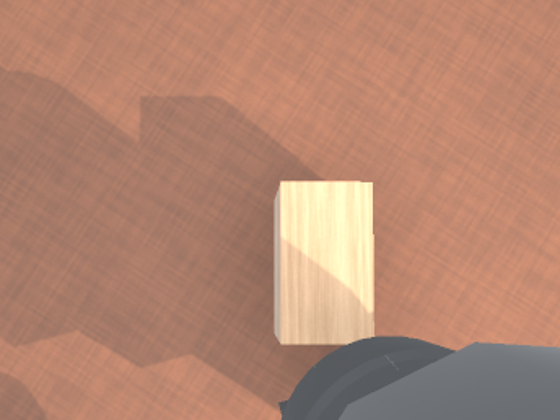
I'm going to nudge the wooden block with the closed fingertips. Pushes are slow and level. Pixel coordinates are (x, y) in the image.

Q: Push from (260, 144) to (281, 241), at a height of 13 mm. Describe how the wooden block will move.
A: It slides, and turns counterclockwise by about 15° (seen from above).
